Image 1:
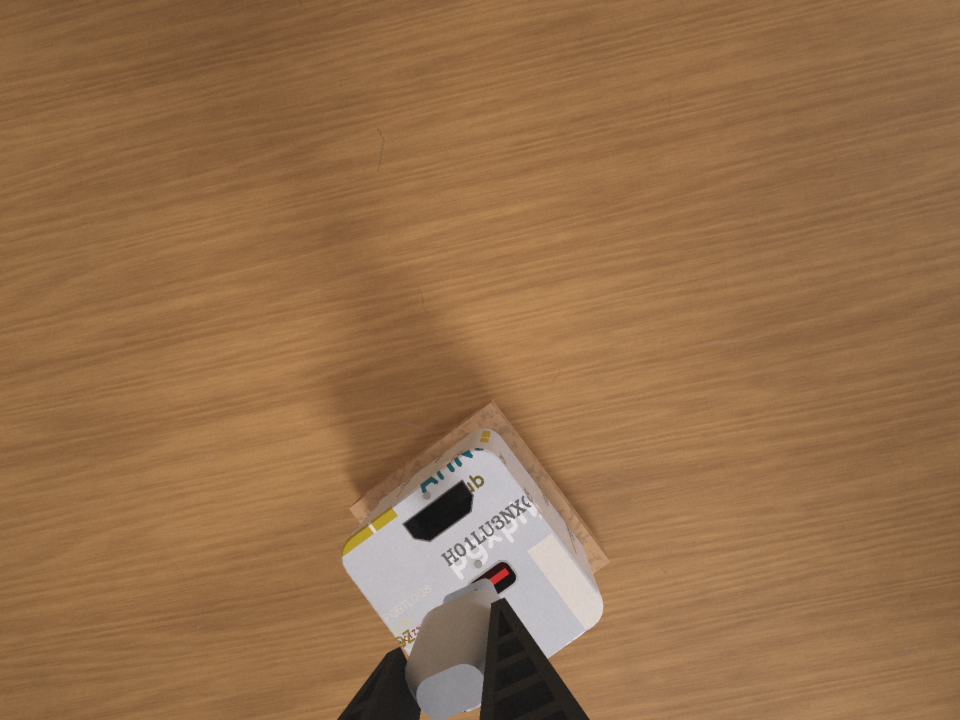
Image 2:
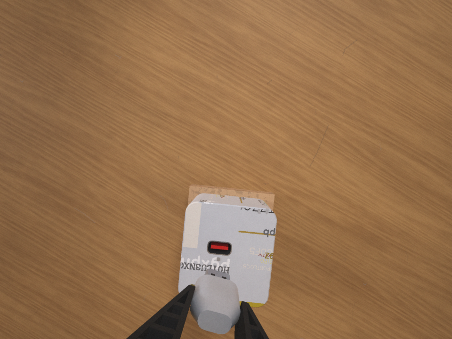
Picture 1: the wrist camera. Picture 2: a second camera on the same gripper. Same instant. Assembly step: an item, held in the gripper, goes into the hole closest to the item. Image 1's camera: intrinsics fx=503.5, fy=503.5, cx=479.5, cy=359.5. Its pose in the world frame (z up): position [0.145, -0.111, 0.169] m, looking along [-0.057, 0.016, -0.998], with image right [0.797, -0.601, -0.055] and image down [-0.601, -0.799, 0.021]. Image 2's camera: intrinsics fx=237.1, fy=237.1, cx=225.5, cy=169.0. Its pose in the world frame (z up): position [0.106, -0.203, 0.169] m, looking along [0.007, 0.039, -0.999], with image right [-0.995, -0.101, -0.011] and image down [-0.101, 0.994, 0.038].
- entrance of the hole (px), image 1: (492,582)
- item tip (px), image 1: (470,598)
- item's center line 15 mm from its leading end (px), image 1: (462,638)
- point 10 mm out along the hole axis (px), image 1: (491,602)
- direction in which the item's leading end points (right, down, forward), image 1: [0.08, -0.02, 1.00]
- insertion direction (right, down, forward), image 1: [0.06, -0.02, 1.00]
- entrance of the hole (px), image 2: (219,248)
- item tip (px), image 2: (217,276)
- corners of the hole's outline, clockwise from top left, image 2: (208,241), (231,243), (230,255), (207,252)
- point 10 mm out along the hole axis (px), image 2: (218,255)
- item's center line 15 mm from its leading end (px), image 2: (216,296)
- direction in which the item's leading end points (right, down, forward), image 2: [-0.01, -0.06, 1.00]
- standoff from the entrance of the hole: 18.4 mm
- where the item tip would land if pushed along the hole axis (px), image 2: (218,260)
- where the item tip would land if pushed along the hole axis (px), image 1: (476,562)
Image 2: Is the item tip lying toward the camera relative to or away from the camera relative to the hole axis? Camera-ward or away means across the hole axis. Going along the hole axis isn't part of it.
away
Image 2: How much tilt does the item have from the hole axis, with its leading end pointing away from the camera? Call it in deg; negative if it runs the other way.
-1
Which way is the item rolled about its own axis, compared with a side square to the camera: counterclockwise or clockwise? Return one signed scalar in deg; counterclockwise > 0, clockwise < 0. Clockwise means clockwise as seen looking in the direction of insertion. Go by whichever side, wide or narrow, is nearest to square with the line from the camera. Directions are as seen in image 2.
-13
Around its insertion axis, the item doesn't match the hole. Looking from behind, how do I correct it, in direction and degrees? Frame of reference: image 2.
Counter-clockwise by 11°
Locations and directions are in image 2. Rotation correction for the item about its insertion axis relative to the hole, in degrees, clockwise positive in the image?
-11
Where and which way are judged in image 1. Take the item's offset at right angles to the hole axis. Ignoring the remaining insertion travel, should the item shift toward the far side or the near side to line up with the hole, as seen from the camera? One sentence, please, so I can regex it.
It should shift toward the far side.
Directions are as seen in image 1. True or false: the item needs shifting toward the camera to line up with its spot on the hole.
False
